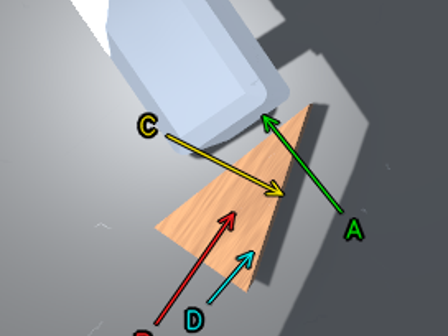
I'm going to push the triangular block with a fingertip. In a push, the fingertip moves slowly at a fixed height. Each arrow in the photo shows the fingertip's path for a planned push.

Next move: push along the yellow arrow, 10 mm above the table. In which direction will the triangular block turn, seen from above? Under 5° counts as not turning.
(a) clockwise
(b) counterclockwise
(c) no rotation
a

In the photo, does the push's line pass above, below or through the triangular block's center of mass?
Above it

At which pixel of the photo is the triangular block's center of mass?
(241, 204)

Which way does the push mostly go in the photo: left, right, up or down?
right

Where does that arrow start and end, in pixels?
From (167, 135) to (281, 194)
